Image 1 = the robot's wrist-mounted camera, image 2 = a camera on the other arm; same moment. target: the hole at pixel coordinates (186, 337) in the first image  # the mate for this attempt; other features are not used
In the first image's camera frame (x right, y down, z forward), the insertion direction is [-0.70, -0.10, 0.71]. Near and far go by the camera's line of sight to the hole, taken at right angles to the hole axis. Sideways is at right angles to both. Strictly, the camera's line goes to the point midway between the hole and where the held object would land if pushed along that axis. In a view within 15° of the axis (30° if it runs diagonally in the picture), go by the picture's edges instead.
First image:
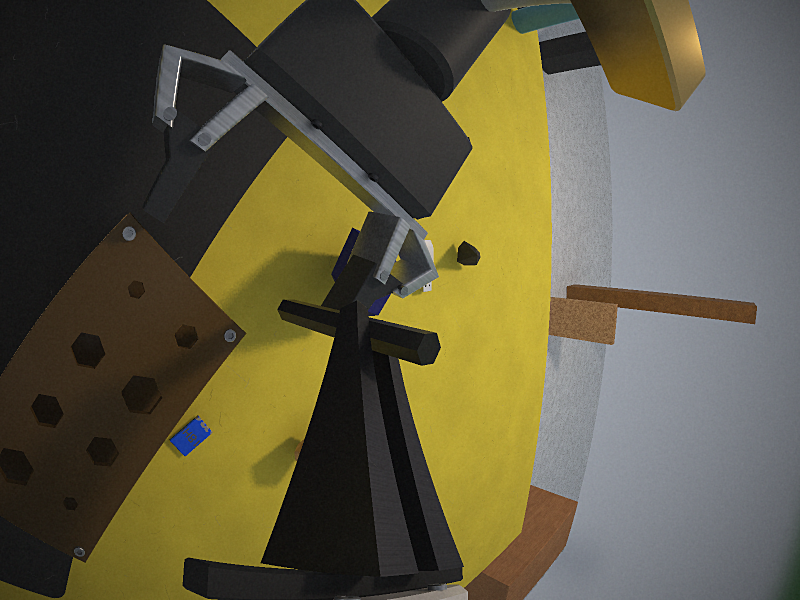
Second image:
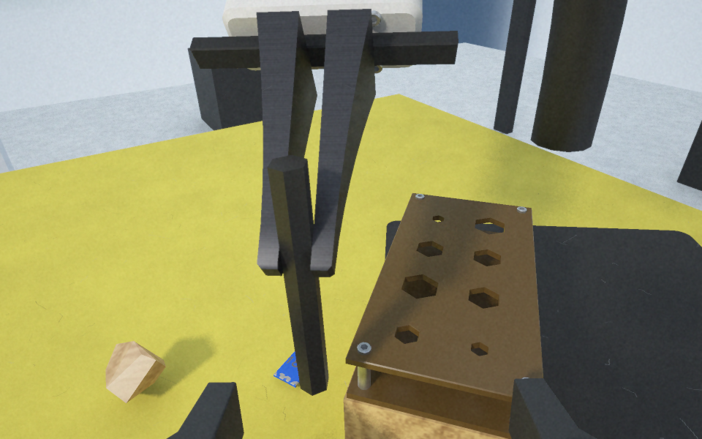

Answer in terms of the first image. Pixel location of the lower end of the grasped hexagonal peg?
(287, 309)
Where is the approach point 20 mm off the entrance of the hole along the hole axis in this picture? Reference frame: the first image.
(198, 348)
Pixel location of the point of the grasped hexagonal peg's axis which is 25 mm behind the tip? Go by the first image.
(320, 319)
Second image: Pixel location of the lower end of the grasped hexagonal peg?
(314, 383)
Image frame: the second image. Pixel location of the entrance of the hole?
(407, 333)
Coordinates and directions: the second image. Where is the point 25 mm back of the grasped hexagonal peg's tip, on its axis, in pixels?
(307, 325)
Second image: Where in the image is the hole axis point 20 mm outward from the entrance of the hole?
(409, 293)
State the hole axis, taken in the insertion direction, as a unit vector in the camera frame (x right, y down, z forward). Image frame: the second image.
[0.01, 0.85, 0.53]
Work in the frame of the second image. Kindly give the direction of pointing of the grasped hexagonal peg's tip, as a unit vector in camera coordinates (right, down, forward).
[0.04, 0.85, 0.52]
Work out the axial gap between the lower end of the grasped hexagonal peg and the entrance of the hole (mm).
7
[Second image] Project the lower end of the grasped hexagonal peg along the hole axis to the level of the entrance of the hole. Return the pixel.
(316, 396)
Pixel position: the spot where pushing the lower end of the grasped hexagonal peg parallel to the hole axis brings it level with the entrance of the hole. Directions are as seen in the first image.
(280, 307)
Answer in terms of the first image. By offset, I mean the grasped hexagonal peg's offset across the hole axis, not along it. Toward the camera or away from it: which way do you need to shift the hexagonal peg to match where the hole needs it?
Toward
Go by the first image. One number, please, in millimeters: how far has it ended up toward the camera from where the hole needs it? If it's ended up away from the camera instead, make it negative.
-33 mm
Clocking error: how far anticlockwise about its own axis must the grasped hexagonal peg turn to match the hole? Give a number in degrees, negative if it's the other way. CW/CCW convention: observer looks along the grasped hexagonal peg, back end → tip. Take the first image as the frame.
-12
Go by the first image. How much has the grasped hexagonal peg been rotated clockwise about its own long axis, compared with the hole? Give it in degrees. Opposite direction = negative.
-12
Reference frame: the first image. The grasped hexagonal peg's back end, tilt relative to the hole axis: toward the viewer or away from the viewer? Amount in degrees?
1° away
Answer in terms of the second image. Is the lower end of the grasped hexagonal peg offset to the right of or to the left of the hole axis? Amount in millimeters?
32 mm left
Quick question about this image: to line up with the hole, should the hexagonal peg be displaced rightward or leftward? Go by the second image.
It should be displaced rightward.
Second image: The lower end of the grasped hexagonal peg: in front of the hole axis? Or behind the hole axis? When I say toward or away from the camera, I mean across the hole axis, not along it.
in front
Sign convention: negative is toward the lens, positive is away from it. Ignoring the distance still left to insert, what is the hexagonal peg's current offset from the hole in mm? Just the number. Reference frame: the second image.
-28
